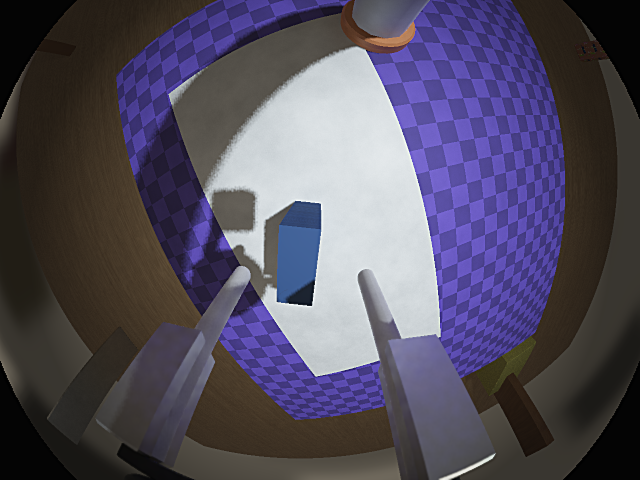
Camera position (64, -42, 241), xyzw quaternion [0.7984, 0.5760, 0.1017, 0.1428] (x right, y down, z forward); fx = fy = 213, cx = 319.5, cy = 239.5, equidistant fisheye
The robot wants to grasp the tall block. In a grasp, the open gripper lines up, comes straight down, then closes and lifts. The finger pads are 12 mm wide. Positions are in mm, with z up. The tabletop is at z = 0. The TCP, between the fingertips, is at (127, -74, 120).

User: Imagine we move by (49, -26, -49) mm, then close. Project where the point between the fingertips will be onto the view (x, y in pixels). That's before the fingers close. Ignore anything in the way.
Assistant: (299, 299)

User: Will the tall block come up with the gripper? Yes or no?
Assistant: No

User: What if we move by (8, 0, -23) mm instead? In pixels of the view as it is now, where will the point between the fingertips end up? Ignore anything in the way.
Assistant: (308, 269)

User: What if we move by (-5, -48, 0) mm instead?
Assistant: (238, 286)

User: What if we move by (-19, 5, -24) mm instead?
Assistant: (303, 235)

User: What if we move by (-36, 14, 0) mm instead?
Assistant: (304, 217)
